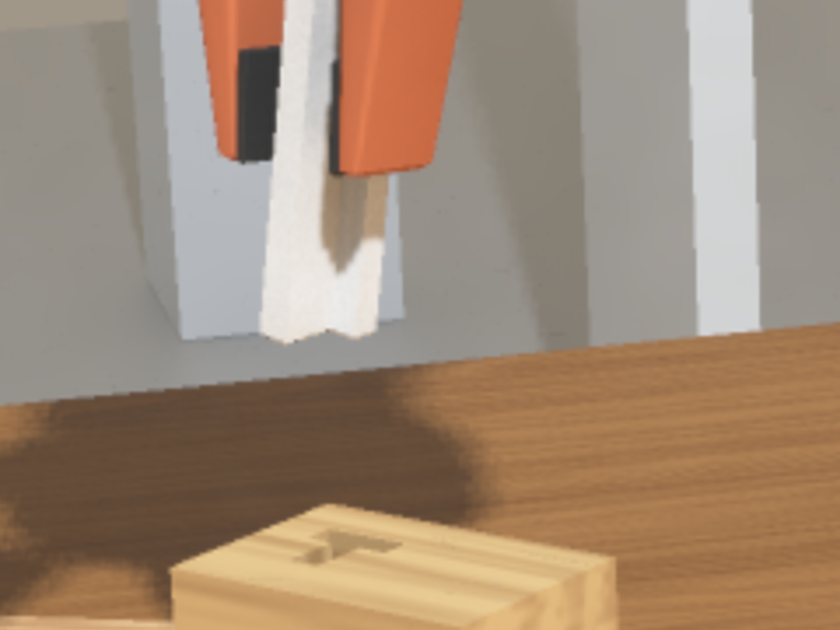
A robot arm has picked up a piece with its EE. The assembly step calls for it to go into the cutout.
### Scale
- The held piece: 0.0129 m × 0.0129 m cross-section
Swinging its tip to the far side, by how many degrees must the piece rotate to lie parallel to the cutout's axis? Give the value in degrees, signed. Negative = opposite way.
-6
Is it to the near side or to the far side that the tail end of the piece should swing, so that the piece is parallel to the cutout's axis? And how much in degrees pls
6° to the far side
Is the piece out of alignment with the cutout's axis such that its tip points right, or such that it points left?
left
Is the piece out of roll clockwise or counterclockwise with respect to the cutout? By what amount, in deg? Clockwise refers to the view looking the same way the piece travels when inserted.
1° clockwise
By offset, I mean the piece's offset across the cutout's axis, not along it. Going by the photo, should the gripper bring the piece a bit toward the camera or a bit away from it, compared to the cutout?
A bit away from the camera, 2.4 mm.
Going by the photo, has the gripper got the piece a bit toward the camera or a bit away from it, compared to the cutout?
A bit toward the camera, 2.4 mm.
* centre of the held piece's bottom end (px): (305, 330)
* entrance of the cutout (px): (335, 549)
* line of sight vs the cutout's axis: 73°
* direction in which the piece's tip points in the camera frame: [-0.06, 0.92, 0.40]
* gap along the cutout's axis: 30.8 mm
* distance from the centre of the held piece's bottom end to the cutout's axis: 3.3 mm
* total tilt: 9°
